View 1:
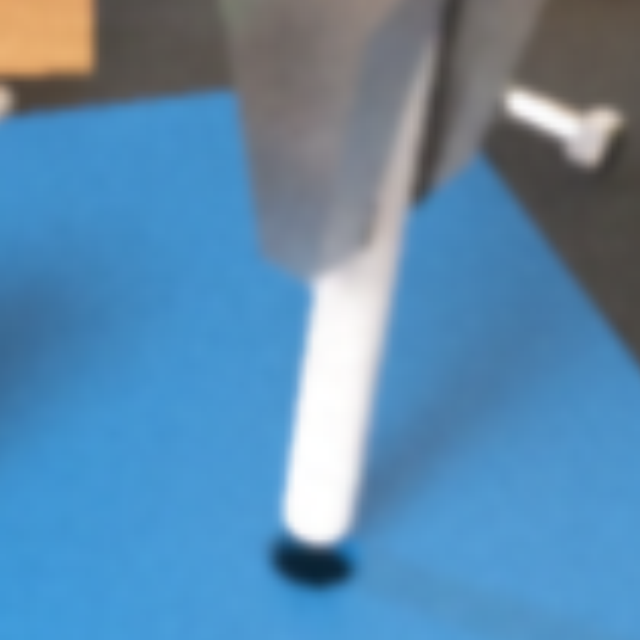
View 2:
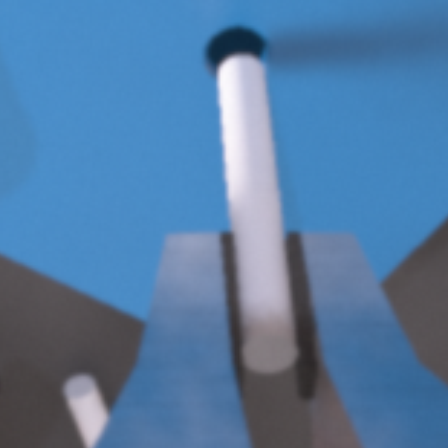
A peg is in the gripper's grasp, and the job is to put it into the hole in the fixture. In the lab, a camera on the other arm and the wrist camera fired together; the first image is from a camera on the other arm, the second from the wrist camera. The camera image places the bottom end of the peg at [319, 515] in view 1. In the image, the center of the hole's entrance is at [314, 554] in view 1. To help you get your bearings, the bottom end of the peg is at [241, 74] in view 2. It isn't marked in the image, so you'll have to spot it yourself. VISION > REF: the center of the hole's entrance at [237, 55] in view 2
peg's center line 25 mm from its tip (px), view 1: [357, 273]
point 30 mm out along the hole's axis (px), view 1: [354, 255]
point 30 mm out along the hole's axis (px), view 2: [264, 209]
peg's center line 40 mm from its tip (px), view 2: [265, 313]
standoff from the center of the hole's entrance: 4.4 mm
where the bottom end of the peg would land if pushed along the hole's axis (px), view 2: [238, 54]
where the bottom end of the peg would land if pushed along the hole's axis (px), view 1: [314, 553]

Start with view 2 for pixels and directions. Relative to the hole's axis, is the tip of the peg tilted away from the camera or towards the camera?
towards

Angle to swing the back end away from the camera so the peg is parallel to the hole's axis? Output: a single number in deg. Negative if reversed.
-2

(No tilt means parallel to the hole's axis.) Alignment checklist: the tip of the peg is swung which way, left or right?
right

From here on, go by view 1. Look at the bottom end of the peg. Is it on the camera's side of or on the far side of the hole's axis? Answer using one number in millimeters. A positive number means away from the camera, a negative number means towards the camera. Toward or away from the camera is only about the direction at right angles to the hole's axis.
0.1
